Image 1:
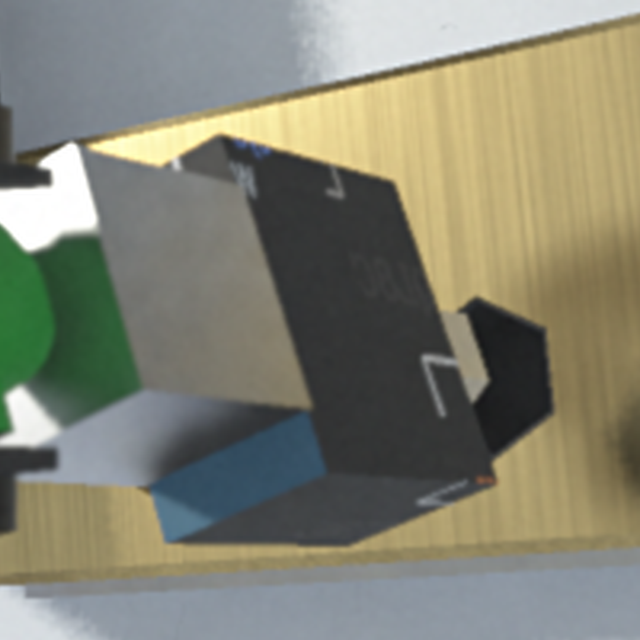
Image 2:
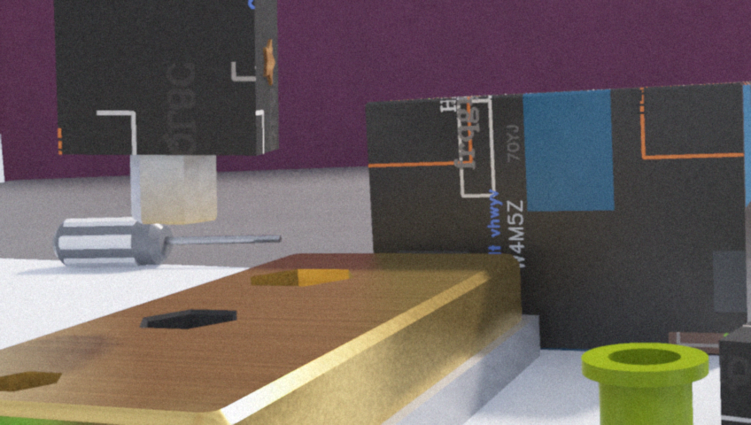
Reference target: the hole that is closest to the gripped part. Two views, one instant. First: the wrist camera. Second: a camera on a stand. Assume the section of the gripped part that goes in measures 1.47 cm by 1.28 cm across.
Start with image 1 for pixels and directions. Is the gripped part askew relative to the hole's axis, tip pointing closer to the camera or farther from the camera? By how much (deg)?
closer, 0.7 degrees
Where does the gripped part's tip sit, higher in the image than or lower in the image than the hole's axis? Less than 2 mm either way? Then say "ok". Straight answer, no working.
ok
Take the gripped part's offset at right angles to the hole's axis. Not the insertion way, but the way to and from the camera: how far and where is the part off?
2.6 mm too close to the camera
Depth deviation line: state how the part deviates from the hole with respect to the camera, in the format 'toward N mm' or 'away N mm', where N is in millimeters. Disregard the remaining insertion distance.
toward 2.6 mm
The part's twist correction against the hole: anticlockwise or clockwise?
The twist correction is clockwise.
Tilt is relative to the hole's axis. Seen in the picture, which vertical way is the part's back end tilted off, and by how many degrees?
Up, 3.0°
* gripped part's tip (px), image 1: (428, 371)
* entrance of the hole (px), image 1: (483, 378)
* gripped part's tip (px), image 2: (174, 219)
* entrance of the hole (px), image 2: (189, 318)
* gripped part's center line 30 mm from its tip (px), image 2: (170, 39)
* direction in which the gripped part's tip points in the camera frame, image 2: [0.00, 0.99, 0.11]
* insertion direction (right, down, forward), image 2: [0.05, 0.99, 0.10]
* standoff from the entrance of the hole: 17.5 mm
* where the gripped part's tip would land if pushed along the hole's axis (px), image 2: (181, 321)
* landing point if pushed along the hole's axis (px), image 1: (505, 374)
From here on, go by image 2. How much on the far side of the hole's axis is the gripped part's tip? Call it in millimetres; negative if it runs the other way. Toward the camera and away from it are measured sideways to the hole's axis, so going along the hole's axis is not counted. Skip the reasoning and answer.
-2.4
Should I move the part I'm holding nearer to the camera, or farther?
I should move it farther.
